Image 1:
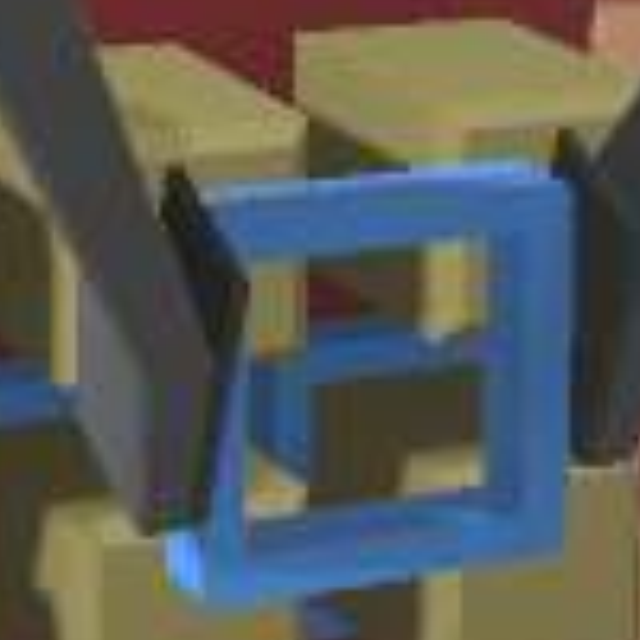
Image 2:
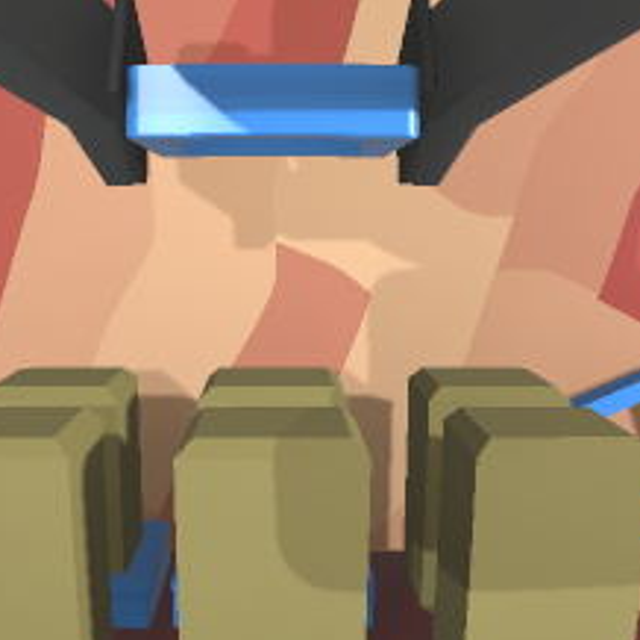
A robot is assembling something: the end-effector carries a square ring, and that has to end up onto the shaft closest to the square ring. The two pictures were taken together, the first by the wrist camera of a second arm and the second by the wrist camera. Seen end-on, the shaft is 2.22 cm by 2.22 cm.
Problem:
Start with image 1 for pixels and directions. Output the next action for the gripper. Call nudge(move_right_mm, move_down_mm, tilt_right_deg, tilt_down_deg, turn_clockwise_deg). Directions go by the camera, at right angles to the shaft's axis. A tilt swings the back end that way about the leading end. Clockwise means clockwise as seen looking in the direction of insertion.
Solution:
nudge(0.0, -0.3, 0, 0, 0)
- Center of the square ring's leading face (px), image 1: (350, 365)
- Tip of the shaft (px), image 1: (196, 257)
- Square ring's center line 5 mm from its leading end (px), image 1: (376, 383)
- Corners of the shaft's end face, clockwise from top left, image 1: (92, 165), (295, 146), (295, 346), (95, 371)
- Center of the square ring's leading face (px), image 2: (272, 147)
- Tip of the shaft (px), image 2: (272, 421)
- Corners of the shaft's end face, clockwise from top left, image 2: (204, 407), (341, 407), (352, 438), (192, 438)
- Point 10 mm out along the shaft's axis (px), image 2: (272, 340)
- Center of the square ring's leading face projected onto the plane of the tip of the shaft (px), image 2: (272, 420)
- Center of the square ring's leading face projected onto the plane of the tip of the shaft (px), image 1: (196, 261)
